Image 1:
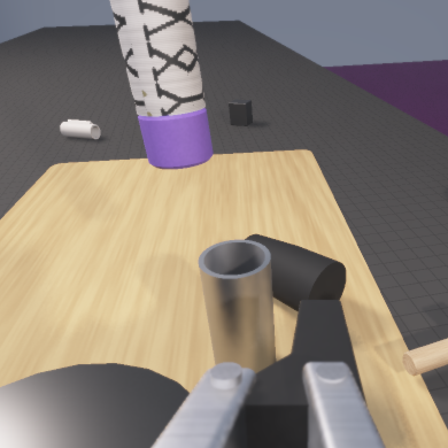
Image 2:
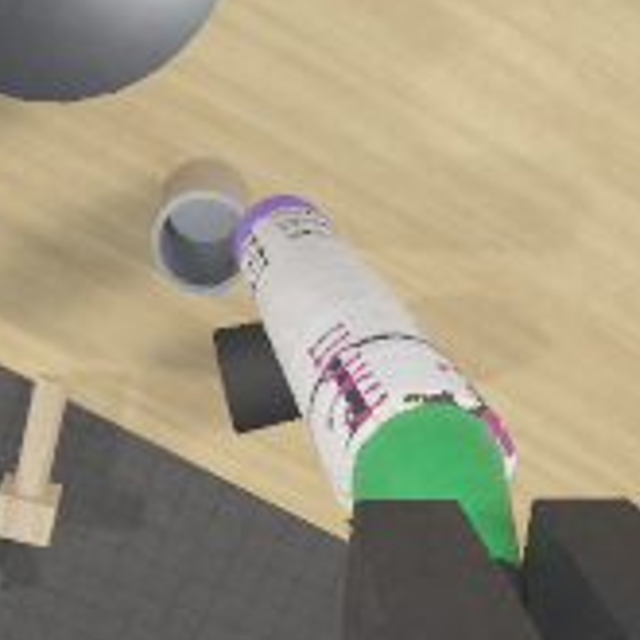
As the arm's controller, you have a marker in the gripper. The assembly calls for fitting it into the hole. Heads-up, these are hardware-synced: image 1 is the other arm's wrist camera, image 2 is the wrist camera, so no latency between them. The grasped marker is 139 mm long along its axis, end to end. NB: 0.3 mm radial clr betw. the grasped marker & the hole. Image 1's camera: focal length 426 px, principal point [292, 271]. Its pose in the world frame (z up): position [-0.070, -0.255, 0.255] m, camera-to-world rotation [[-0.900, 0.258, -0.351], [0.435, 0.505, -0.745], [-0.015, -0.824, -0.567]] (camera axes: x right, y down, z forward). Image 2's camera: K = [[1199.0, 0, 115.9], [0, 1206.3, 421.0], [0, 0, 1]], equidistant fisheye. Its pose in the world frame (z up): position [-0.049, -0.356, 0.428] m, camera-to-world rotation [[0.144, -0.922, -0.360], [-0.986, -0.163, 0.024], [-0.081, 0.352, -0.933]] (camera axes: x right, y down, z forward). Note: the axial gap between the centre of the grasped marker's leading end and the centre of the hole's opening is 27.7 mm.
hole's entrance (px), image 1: [234, 257]
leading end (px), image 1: [182, 160]
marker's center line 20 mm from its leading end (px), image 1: [166, 85]
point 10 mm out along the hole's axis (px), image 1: [231, 229]
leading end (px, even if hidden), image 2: [282, 242]
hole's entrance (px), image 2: [204, 243]
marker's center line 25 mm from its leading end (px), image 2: [302, 274]
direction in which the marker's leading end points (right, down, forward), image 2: [0.00, -0.35, 0.94]
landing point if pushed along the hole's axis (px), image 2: [275, 214]
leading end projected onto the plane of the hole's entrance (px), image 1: [195, 244]

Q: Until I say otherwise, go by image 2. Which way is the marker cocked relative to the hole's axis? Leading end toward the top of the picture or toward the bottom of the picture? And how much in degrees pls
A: 0.3° down

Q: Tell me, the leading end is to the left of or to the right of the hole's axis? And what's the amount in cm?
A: 1.5 cm right

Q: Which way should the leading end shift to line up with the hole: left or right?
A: left

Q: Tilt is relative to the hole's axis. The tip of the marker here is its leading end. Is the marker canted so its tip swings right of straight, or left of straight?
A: Left

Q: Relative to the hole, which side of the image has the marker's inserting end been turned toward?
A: Left

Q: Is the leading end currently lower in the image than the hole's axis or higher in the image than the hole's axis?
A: higher

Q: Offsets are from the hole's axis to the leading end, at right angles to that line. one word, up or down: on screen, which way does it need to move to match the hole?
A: down
